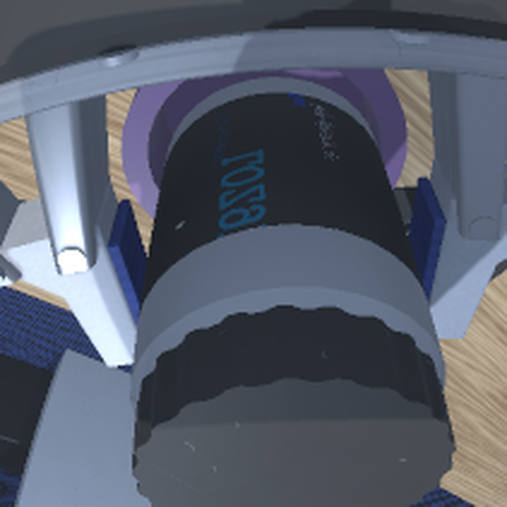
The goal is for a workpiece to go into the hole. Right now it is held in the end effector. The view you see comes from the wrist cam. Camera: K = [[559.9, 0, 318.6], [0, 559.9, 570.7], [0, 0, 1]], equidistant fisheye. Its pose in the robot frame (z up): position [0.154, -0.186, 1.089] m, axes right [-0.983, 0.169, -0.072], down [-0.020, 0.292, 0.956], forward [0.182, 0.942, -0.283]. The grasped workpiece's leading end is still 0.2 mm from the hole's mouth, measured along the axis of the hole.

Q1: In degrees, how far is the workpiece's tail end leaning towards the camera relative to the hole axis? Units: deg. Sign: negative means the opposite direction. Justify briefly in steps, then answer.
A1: Leading end at (272, 164)
50 mm back along its center line: (281, 293)
If it were straight, that would be at (281, 293)
The difference has a component of 0.0 px towards the camera
At about 3.73 px/mm, that's 0.0 / 3.73 = 0.0 mm
Its tail end leans asin(0.0 / 50) = 0° that way
Answer: 0
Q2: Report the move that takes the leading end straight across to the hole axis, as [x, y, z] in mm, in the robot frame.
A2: [1.0, -3.3, 0.2]
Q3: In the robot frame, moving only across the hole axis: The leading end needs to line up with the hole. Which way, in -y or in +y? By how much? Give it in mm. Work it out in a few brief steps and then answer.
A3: Move right ≈ -1.6 mm, along [-0.97, 0.18, -0.16]
Move away from the camera ≈ -3.1 mm, along [0.18, 0.98, 0.03]
y: -1.6 × 0.18 + -3.1 × 0.98 = -3.3 mm
Answer: -y, 3.3 mm
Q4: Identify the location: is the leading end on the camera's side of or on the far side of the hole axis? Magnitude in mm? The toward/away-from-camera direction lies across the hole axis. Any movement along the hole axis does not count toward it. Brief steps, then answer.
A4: Leading end at (272, 164), hole at (264, 154)
Gap along the axis ≈ 0.2 mm
Pushed straight in, it lands at (272, 164)
Its miss has a component of 10.2 px away from the camera
Scale that way ≈ 3.27 px/mm
Offset = 10.2 / 3.27 = 3.1 mm
Answer: Far side, 3.1 mm
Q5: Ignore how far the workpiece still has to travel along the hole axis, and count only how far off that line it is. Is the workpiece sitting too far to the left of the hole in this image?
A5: No
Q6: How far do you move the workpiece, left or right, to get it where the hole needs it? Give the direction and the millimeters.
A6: 1.6 mm left
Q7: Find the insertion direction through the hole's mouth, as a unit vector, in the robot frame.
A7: [0.16, 0.00, -0.99]
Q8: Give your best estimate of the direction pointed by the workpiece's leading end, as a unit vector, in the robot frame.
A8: [0.16, 0.00, -0.99]
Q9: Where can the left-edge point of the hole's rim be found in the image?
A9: (149, 168)
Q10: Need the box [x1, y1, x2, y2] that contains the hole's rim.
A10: [147, 52, 381, 239]
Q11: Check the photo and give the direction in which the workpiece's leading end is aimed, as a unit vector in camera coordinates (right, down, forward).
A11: [-0.09, -0.95, 0.31]
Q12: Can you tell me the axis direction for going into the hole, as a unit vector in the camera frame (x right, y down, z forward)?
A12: [-0.09, -0.95, 0.31]
